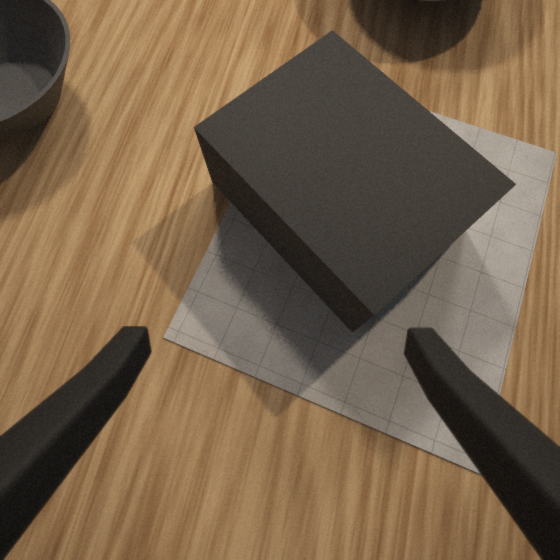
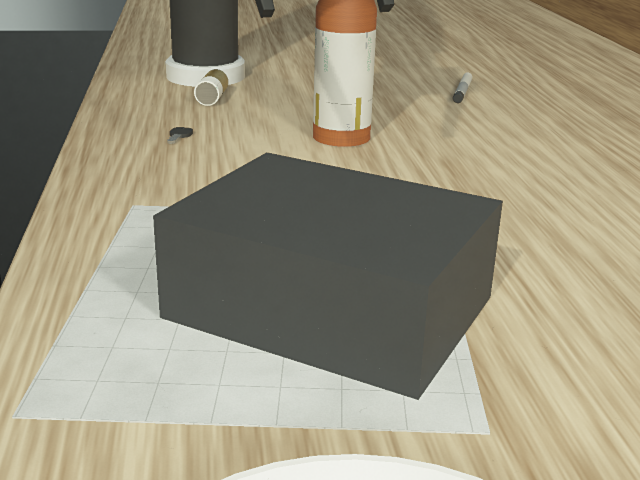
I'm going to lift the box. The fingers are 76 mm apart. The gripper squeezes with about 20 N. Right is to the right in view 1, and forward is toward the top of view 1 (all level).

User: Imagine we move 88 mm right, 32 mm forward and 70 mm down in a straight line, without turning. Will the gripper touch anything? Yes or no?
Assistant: No
